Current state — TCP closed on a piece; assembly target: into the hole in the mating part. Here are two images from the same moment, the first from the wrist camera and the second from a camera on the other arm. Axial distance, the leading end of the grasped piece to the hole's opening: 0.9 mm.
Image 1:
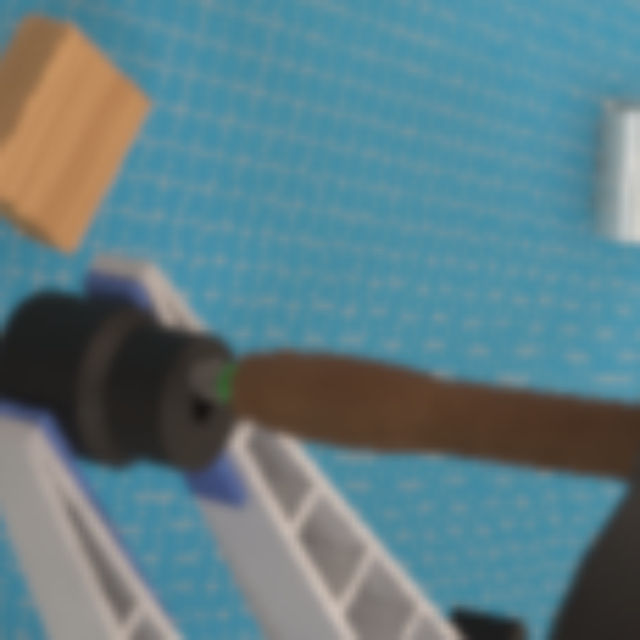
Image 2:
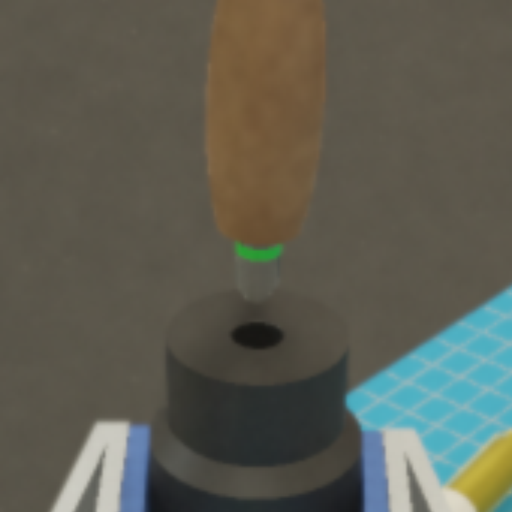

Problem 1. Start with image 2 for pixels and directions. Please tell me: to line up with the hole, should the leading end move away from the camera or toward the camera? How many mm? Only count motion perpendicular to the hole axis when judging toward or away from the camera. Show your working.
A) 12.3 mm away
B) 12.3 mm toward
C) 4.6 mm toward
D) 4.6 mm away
Image 2: leading end at (256, 296), hole at (257, 334)
Image 1: leading end at (193, 377), hole at (202, 404)
Let g be the gap along the axis, d the offset away from image 2's camera, and s the offset to the right in image 2
s ≈ -0.2 mm
In image 2 it looks 3.2 mm out along the axis: 0.85 g + 0.53 d = 3.2
In image 1 it looks -1.4 mm out along the axis: 0.83 g - 0.45 d + 0.32 s = -1.4
Solving: g = 0.9 mm, d = 4.6 mm
=> C

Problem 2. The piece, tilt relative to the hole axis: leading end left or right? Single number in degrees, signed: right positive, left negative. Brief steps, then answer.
Leading end at (256, 296)
20 mm back along its center line: (266, 73)
If it were straight, that would be at (260, 74)
The difference has a component of 6.4 px right
At about 12.87 px/mm, that's 6.4 / 12.87 = 0.5 mm
Its back end leans asin(0.5 / 20) = 1° that way, so its leading end points left
=> -1
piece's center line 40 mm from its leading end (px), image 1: (554, 432)
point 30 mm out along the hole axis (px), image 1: (458, 454)
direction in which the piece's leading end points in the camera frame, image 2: [-0.04, 0.89, 0.45]
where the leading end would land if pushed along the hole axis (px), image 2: (255, 305)
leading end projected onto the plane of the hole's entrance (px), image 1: (187, 375)

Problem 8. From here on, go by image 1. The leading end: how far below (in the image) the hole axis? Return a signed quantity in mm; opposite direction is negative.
-2.5
